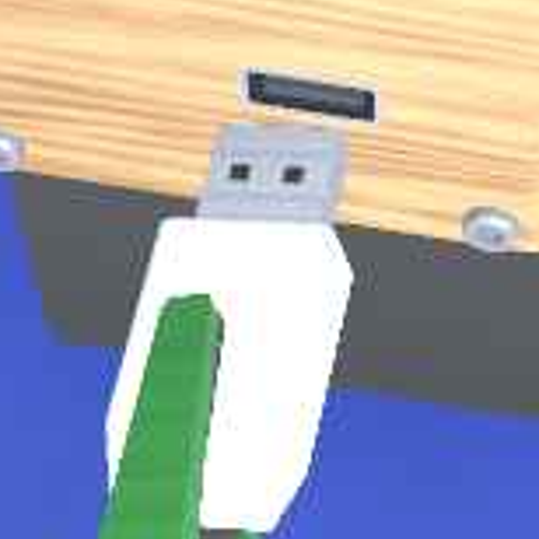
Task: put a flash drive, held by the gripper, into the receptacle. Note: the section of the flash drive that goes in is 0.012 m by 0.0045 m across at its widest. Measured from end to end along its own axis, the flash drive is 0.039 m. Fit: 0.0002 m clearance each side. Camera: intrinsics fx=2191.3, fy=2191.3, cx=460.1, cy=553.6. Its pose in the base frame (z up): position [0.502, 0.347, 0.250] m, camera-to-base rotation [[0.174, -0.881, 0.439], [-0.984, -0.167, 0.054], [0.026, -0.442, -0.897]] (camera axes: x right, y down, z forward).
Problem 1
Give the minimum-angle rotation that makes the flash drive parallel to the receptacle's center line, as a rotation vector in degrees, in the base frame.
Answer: [0, 2, 0]

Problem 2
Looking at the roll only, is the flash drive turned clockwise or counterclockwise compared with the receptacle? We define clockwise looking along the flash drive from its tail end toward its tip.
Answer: counterclockwise

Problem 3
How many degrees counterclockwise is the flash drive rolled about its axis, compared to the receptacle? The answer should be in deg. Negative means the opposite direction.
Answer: 12.0

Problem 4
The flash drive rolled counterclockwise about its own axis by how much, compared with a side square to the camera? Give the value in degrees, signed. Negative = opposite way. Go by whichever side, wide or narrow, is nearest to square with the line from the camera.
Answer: 23.2

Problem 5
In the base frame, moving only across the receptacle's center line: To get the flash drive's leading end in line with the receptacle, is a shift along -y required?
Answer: yes

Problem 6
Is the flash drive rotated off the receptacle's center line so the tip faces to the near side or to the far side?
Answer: near side

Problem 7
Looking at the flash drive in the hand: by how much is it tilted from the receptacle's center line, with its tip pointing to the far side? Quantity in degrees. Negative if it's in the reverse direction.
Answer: -2.3

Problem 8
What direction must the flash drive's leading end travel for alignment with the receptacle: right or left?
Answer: right

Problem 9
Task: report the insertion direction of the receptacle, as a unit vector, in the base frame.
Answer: [1.00, 0.00, 0.00]
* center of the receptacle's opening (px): [310, 96]
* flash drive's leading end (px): [285, 137]
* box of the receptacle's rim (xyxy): [246, 70, 374, 122]
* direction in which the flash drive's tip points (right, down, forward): [0.18, -0.90, 0.40]
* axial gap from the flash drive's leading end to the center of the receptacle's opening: 5.3 mm
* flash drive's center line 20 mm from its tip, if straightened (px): [239, 314]
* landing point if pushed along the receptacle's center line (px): [297, 94]
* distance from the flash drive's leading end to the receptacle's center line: 1.3 mm
